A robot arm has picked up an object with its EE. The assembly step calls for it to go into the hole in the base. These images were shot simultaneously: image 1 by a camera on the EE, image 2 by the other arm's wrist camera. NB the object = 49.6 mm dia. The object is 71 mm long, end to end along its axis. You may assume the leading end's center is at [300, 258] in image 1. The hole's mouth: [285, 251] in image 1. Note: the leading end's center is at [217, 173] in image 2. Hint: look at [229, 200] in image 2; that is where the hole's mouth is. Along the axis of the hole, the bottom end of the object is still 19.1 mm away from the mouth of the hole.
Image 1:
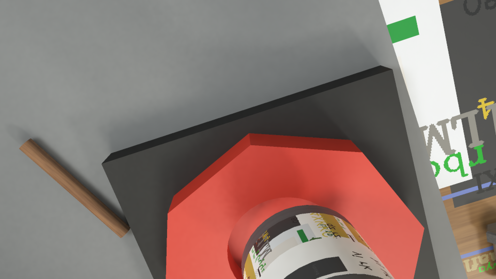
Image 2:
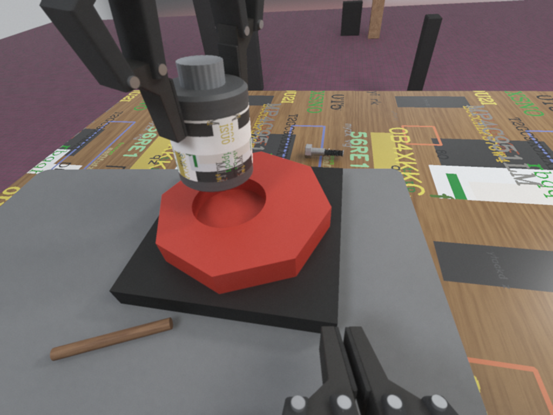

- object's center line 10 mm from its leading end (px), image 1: [307, 272]
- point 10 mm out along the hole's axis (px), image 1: [288, 263]
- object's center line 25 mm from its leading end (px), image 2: [212, 139]
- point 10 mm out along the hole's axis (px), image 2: [226, 189]
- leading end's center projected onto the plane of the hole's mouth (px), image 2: [223, 193]
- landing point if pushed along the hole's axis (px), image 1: [294, 234]

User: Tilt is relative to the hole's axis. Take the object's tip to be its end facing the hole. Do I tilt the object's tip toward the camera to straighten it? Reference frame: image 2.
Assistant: No.

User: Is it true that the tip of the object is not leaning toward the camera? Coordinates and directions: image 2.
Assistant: No

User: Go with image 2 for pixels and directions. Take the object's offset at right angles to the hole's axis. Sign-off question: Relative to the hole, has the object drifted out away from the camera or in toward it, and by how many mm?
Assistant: Out away from the camera, 8.5 mm

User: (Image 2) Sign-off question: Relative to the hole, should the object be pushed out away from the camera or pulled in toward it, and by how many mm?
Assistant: In toward the camera, 8.5 mm

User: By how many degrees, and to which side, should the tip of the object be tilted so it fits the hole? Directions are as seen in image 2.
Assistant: 5° to the right
